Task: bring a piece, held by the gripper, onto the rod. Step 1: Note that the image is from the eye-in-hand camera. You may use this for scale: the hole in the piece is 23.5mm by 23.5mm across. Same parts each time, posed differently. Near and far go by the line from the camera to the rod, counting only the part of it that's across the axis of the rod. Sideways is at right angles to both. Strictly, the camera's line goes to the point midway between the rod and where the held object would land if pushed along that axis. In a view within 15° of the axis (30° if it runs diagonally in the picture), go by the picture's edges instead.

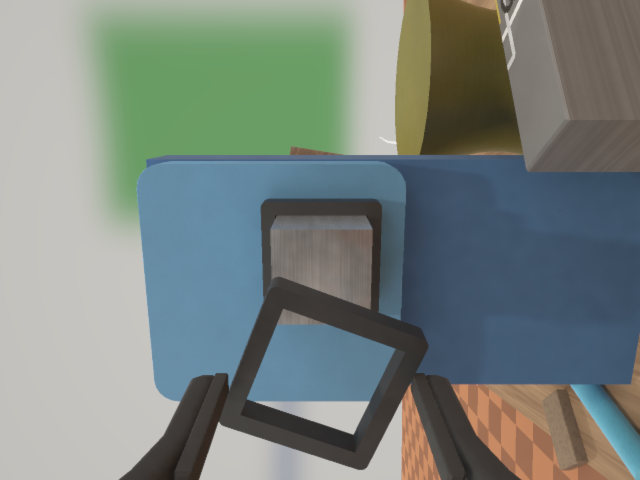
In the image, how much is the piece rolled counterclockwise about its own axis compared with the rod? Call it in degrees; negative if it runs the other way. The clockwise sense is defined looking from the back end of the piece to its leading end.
-21.5

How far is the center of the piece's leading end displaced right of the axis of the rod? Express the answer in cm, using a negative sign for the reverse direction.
-0.02

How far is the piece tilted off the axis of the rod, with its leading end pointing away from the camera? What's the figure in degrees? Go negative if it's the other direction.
-2.8

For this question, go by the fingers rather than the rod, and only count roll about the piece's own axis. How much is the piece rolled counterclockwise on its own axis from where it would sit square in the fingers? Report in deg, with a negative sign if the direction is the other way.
-21.5

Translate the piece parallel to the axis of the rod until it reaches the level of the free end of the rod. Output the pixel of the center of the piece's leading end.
(320, 327)

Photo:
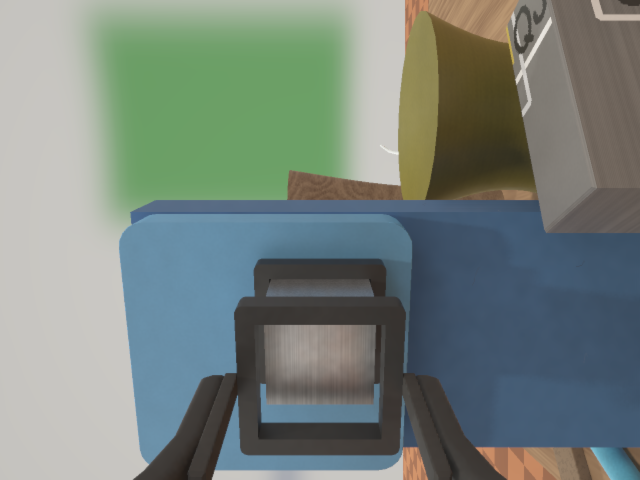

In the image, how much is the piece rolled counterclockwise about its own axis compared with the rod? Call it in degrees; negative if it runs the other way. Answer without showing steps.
0.0

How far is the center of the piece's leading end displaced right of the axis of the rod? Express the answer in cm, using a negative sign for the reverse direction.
0.00

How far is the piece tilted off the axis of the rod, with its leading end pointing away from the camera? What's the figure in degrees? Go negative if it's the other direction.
0.0

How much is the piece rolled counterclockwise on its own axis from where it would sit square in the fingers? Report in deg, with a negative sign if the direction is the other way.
0.0

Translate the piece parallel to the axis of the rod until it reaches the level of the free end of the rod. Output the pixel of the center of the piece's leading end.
(320, 355)

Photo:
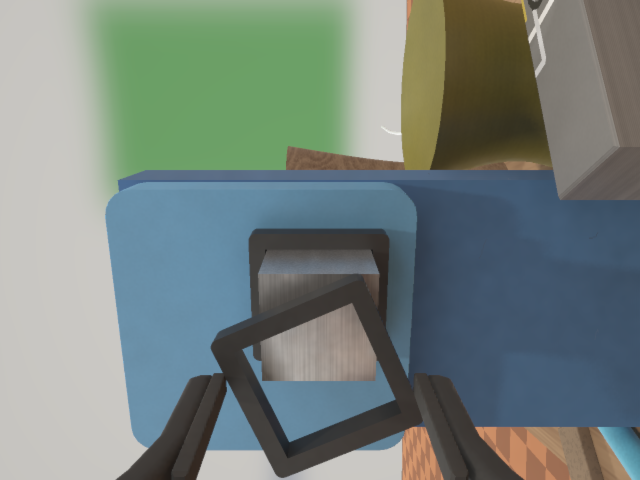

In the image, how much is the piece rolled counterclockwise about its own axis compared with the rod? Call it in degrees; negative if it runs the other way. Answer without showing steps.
24.0

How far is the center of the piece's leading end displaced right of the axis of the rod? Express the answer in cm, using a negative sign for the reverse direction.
0.01

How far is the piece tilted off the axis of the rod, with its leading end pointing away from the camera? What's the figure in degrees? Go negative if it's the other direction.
4.8

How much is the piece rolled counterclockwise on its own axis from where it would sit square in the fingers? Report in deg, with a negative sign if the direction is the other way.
24.0

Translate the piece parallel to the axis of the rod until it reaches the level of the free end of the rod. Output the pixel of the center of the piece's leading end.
(318, 365)

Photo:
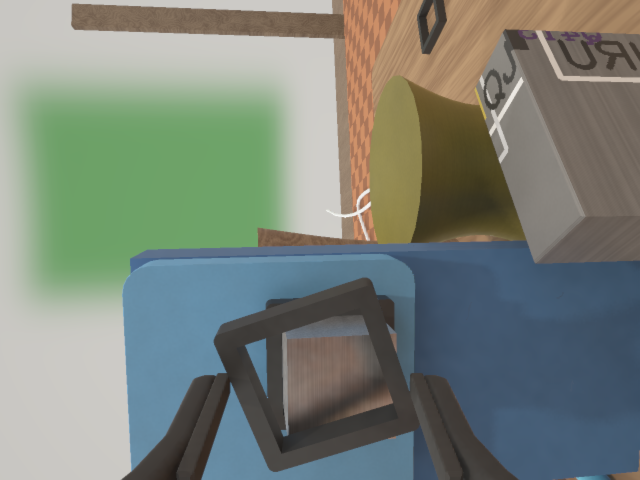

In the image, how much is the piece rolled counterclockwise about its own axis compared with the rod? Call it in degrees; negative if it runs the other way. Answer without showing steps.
19.2

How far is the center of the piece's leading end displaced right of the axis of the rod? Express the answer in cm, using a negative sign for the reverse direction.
-0.29

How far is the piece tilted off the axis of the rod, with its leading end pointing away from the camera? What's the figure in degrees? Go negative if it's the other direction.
-5.0

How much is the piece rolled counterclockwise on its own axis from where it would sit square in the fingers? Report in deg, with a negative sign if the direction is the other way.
19.2

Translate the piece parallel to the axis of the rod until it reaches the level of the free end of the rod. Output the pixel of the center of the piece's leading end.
(316, 362)

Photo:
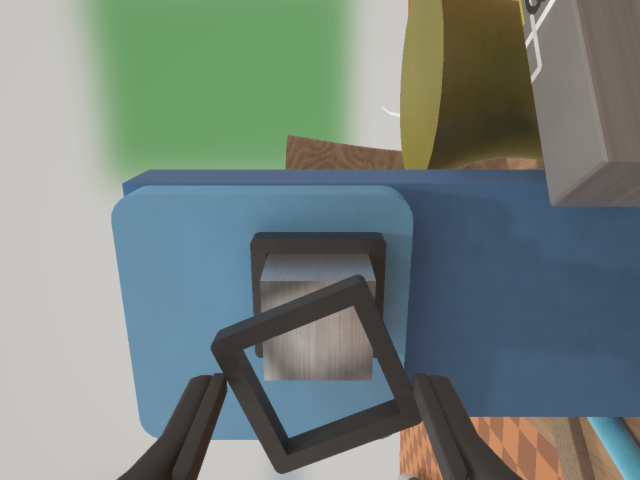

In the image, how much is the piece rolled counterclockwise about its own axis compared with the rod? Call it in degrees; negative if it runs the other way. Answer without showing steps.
23.4

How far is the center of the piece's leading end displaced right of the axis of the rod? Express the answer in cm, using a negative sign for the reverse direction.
0.02

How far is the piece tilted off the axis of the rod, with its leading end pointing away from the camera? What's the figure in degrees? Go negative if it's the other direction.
4.2

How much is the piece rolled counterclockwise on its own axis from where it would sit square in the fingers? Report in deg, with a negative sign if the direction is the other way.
23.4

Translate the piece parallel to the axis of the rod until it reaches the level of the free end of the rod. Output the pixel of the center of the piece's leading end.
(319, 353)

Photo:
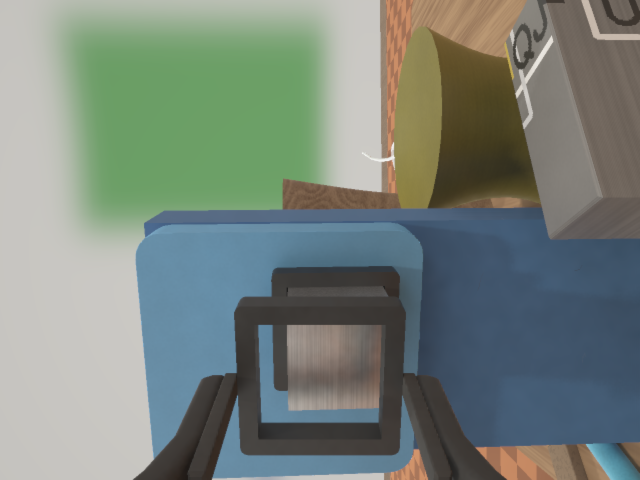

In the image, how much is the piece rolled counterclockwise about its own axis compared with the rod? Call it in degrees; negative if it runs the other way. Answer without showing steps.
0.0

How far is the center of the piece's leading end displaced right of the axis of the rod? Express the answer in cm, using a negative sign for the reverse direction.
-0.45

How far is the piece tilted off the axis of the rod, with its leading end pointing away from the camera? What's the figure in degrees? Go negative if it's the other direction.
-0.4

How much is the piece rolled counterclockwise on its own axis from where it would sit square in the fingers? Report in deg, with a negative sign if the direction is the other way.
0.0

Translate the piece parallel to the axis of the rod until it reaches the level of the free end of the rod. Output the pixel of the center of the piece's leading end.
(318, 351)
